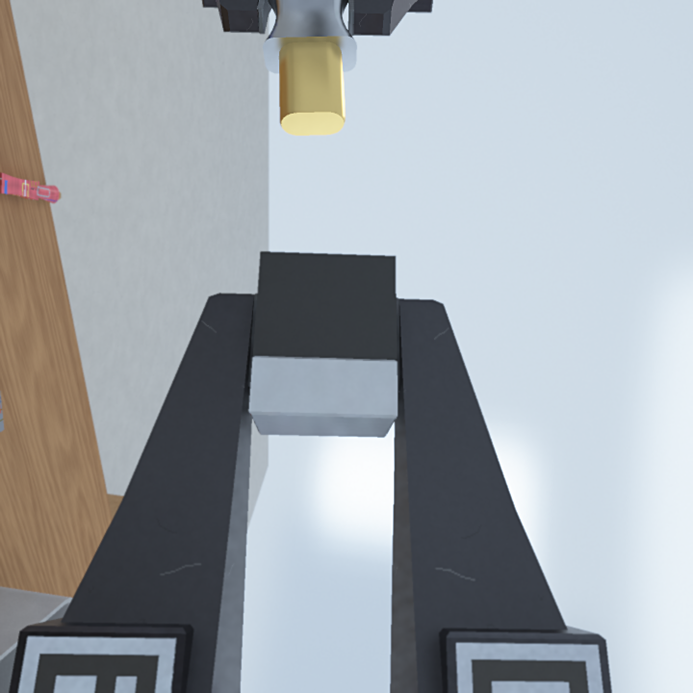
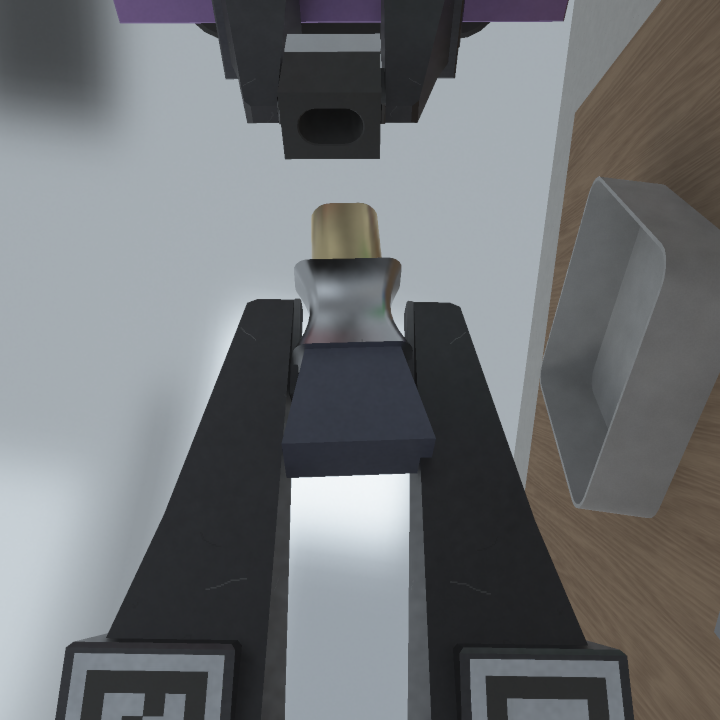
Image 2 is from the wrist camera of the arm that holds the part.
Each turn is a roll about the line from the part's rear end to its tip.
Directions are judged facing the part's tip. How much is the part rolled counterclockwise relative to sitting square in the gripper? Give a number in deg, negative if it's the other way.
0

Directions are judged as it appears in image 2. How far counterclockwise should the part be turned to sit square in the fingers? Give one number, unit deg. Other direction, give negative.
0
